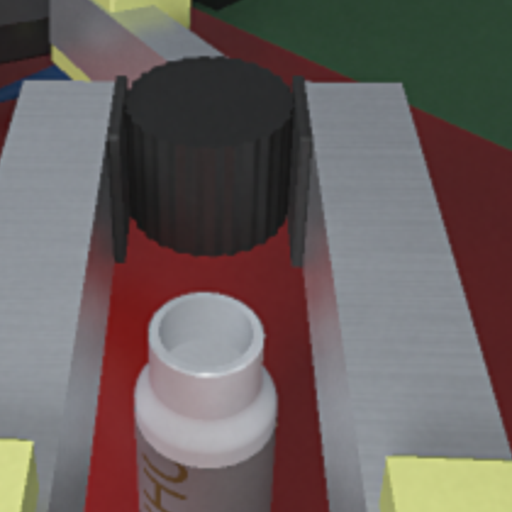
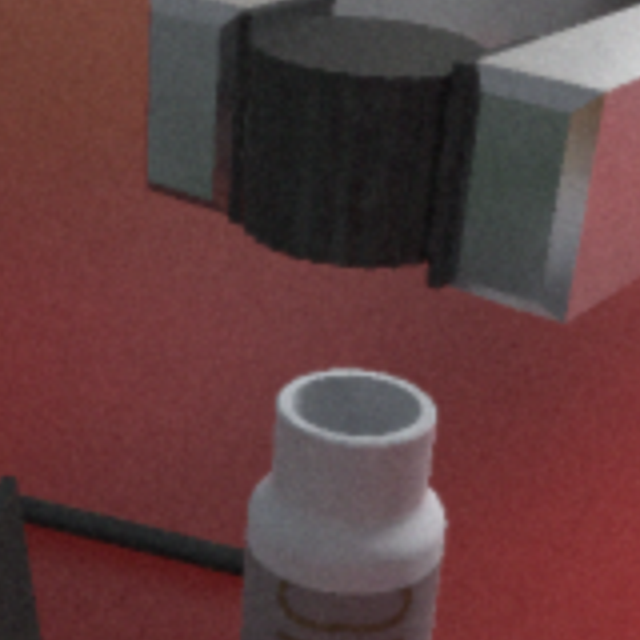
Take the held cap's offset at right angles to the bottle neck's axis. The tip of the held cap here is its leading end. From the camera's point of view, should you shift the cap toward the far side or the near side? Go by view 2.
The far side
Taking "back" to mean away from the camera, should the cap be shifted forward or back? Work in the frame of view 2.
back
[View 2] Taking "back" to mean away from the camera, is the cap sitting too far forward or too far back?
too far forward
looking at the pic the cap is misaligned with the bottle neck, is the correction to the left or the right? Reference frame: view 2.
to the right
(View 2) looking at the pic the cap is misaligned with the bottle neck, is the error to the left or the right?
to the left
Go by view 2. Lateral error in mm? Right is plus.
-2 mm
